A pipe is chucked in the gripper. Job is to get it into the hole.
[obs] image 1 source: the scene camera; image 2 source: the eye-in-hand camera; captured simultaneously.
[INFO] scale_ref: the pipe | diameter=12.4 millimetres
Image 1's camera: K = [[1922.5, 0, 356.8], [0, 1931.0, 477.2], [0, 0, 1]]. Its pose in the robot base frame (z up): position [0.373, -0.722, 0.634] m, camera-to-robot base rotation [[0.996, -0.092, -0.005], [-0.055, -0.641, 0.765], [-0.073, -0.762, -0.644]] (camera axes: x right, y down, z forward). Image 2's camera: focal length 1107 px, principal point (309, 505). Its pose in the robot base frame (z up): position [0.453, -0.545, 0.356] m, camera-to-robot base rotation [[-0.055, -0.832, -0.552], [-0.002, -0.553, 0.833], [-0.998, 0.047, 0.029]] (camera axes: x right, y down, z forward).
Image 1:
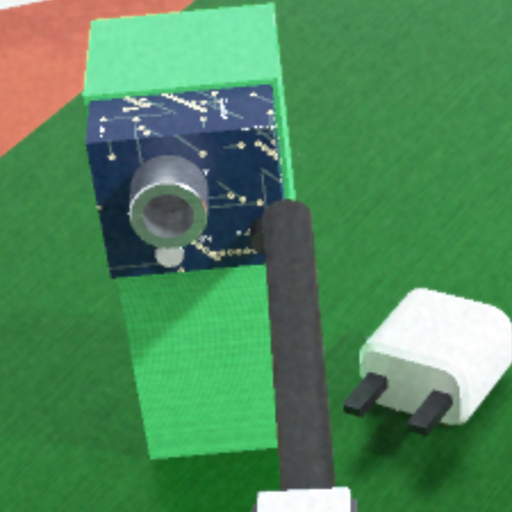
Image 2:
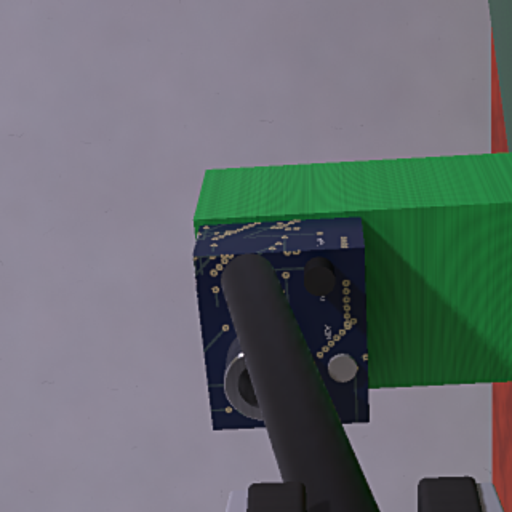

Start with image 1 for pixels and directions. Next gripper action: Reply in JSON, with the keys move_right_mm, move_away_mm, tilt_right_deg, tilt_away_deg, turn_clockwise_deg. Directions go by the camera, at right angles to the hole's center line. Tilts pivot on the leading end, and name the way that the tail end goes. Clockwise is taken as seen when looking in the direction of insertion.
{"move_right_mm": -29.9, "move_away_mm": 4.3, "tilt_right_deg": -2, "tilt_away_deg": -10, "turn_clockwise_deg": 0}
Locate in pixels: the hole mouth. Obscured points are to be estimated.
(168, 216)
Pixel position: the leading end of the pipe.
(287, 217)
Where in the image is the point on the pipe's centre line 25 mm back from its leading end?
(292, 288)
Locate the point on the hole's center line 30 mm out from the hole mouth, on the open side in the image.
(165, 283)
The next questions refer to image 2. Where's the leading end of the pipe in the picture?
(248, 280)
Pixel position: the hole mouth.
(264, 385)
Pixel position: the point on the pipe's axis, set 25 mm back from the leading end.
(265, 324)
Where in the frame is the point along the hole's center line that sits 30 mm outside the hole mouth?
(259, 448)
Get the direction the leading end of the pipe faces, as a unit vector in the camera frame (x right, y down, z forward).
[-0.18, -0.53, 0.83]
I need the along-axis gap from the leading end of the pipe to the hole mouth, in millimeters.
7 mm
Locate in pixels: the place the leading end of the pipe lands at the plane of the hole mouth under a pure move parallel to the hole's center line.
(250, 268)
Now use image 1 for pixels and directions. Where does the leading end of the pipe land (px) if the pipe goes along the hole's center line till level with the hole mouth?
(286, 202)
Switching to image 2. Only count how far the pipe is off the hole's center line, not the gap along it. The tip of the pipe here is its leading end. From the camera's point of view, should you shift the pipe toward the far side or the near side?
The far side
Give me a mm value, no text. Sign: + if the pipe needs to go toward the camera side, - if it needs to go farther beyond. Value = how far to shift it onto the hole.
-30
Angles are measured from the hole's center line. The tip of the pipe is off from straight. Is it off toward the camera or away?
away
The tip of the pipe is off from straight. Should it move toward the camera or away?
toward
